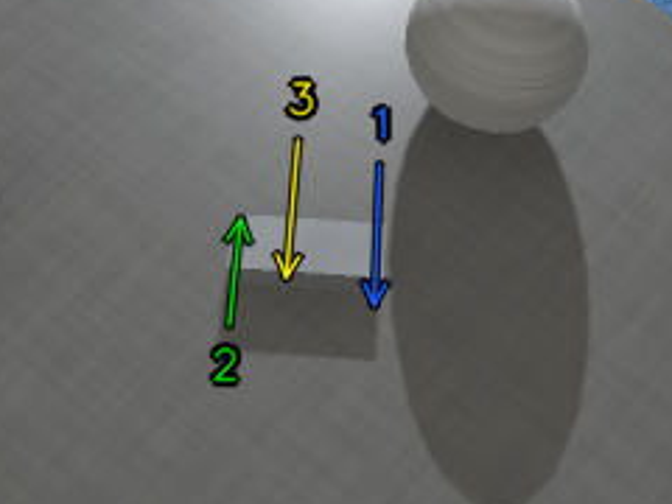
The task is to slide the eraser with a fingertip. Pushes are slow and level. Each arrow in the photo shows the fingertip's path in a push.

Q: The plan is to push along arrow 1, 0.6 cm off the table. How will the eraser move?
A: It slides, and turns clockwise by about 60° (seen from above).
